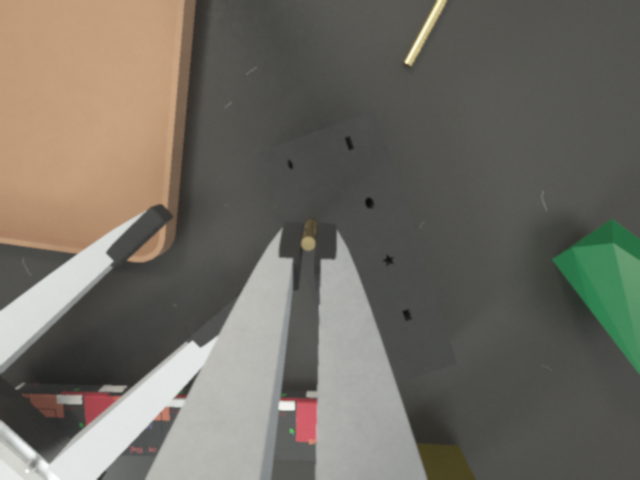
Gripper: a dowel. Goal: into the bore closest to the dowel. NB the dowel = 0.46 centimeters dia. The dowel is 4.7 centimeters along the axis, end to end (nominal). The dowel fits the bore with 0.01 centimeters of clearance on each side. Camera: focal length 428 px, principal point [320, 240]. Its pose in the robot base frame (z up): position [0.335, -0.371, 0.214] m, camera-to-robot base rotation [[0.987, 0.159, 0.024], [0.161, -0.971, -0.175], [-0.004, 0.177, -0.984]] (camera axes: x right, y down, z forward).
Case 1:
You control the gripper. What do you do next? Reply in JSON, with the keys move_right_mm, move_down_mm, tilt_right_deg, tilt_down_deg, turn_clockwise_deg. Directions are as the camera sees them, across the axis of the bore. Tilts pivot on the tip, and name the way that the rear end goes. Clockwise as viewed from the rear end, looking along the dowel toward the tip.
{"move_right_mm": 0.0, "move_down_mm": -0.1, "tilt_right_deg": 0, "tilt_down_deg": 0, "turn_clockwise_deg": 0}
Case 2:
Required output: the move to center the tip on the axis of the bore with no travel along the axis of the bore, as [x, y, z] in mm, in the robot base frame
[0.0, 0.1, 0.0]
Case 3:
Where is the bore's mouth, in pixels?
[311, 223]
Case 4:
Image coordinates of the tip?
[311, 223]
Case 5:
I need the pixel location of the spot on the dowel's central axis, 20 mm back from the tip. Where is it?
[310, 230]
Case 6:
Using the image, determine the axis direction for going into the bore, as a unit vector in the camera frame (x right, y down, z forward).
[0.00, -0.18, 0.98]
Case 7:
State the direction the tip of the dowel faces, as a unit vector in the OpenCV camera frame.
[0.00, -0.18, 0.98]
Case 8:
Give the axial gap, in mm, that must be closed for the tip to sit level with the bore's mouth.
Hard to tell when looking along the axis: roughly 0 to 8 mm. A side view would help.
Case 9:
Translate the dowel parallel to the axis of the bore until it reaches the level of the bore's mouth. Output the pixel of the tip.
[311, 223]
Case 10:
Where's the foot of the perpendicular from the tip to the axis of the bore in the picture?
[311, 223]
